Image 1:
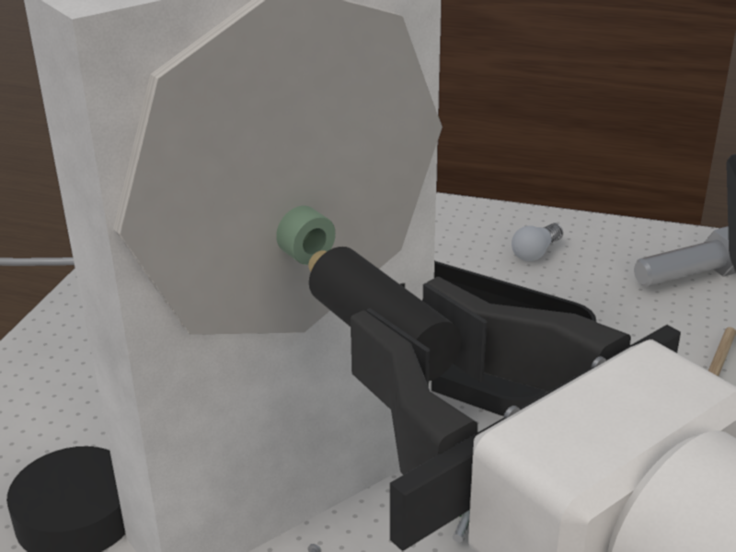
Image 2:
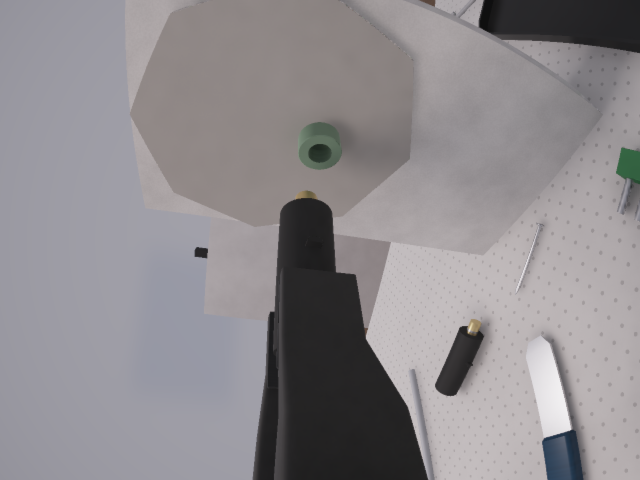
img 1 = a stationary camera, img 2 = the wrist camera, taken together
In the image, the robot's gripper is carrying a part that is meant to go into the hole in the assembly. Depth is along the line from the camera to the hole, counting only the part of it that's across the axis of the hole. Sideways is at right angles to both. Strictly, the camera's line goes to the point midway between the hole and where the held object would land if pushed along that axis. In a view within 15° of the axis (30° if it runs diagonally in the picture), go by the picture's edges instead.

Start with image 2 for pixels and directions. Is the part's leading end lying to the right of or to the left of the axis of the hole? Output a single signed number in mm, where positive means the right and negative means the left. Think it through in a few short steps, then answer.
Tip at (306, 197), hole at (319, 153)
Gap along the axis ≈ 18.8 mm
Pushed straight in, it lands at (306, 169)
Its miss has a component of 14.3 px to the left
Scale that way ≈ 2.2 px/mm
Offset = 14.3 / 2.2 = 6.5 mm
=> -6.5
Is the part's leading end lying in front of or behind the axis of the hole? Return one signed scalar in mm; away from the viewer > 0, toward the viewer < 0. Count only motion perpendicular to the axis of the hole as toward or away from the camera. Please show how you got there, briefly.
Image 2: tip at (306, 197), hole at (319, 153)
Image 1: tip at (319, 262), hole at (314, 241)
Let g be the gap along the axis, d the offset away from image 2's camera, and s the offset to the right in image 2
s ≈ -6.5 mm
In image 2 it looks 18.5 mm out along the axis: 0.6 g + 0.8 d + 0.03 s = 18.5
In image 1 it looks 5.6 mm out along the axis: 0.69 g - 0.34 d + 0.64 s = 5.6
Solving: g = 18.7 mm, d = 9.3 mm
=> 9.3
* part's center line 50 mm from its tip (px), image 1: (403, 327)
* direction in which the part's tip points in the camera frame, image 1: [-0.57, -0.43, 0.70]
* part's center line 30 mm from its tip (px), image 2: (306, 257)
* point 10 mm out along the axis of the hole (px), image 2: (320, 167)
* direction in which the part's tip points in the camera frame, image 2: [-0.02, -0.81, 0.59]
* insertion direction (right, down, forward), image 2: [-0.03, -0.79, 0.62]
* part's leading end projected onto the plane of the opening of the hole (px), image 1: (290, 241)
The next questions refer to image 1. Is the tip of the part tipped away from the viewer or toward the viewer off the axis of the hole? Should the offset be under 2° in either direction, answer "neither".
neither
